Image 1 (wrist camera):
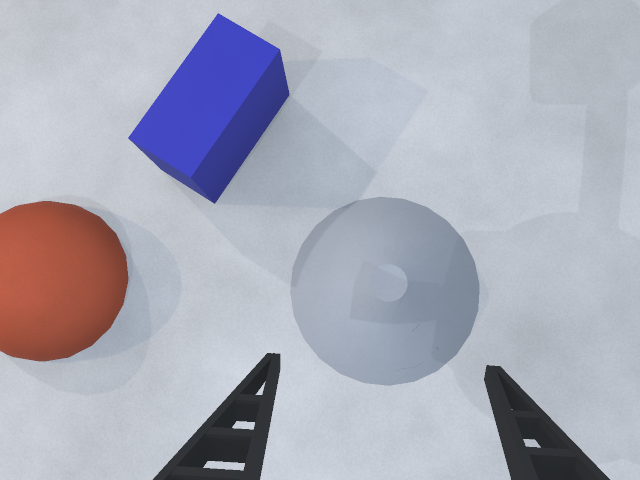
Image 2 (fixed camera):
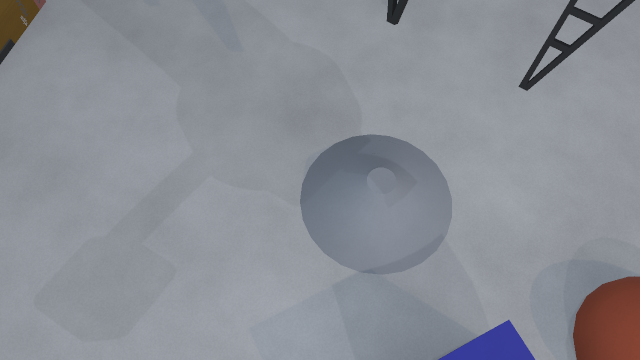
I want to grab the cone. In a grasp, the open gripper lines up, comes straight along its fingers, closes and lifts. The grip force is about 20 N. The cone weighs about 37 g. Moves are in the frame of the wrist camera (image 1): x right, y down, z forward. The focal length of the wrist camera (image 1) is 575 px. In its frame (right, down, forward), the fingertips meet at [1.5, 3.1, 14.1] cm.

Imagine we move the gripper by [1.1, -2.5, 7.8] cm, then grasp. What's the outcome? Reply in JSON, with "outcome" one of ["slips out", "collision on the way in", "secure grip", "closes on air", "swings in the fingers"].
{"outcome": "slips out"}

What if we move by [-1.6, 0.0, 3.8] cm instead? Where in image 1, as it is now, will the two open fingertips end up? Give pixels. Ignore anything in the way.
[236, 335] and [396, 344]

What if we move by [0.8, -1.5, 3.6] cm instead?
[313, 288] and [477, 297]
